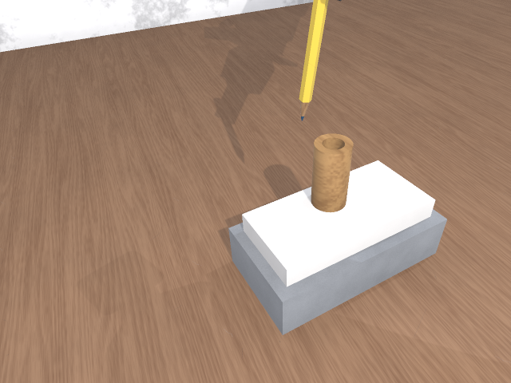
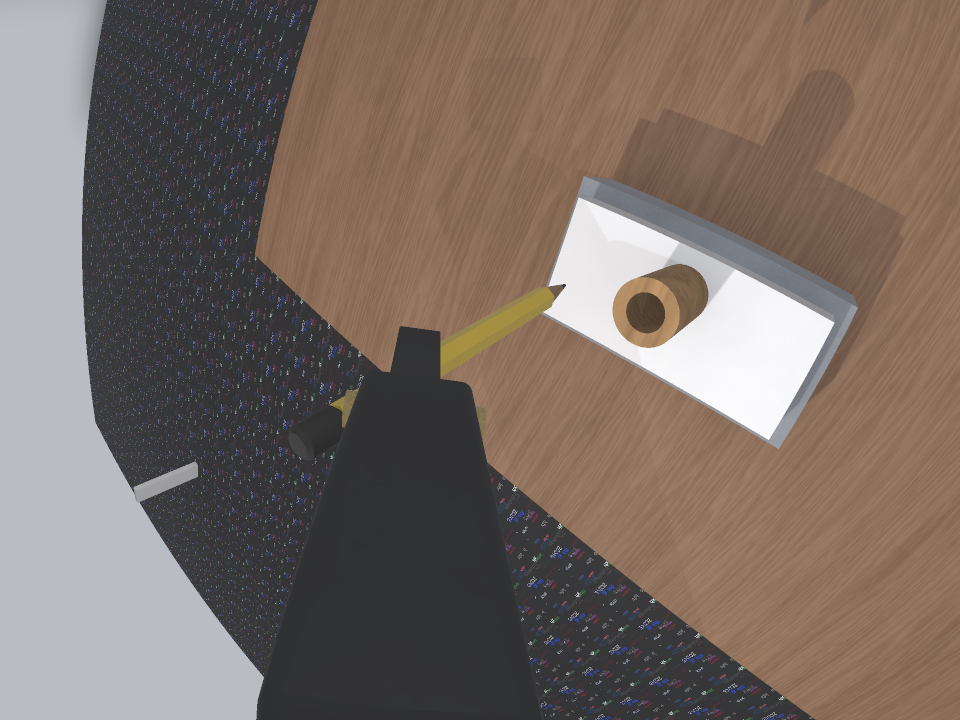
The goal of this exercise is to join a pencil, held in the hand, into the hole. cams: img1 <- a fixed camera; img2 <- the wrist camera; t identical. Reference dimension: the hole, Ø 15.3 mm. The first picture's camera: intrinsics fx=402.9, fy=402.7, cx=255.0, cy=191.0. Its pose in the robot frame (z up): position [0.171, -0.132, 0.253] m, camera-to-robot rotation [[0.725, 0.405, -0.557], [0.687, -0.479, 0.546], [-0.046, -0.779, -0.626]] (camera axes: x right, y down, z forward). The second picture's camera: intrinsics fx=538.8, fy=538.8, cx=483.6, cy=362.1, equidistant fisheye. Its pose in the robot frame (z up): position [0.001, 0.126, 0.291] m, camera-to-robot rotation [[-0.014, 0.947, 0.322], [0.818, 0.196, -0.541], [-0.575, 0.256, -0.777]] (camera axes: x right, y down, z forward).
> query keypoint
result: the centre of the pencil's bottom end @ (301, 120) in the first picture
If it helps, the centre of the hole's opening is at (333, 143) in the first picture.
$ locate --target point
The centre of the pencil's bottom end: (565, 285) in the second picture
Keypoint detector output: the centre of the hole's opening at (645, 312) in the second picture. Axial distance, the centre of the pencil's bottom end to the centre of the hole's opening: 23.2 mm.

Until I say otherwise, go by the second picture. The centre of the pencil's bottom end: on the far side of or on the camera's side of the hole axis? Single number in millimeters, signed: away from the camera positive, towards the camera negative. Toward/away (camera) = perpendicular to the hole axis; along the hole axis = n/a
14
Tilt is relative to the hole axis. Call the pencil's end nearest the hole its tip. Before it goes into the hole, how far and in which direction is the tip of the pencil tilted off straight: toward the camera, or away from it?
3° toward the camera
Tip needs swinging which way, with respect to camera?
Away from the camera.
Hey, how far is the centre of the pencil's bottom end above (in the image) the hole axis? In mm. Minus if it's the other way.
20
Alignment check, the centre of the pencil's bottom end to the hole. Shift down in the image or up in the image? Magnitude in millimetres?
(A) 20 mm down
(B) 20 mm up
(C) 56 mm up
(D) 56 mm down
A
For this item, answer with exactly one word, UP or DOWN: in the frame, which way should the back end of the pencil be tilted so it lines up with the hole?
UP
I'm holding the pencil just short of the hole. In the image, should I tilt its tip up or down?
Down
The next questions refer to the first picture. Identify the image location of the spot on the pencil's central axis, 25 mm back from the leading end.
(307, 84)
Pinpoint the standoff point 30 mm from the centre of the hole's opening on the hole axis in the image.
(337, 102)
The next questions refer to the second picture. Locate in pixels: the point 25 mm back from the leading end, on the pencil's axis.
(528, 306)
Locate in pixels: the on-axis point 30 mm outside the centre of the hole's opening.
(615, 329)
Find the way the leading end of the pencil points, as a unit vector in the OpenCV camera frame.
[0.56, -0.38, 0.74]
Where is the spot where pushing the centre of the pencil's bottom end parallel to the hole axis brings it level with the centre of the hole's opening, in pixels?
(592, 276)
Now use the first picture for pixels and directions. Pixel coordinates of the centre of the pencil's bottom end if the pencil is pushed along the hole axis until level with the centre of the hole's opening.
(300, 152)
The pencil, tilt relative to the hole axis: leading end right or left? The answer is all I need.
Left
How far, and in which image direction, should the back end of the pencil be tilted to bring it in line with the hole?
6° to the left
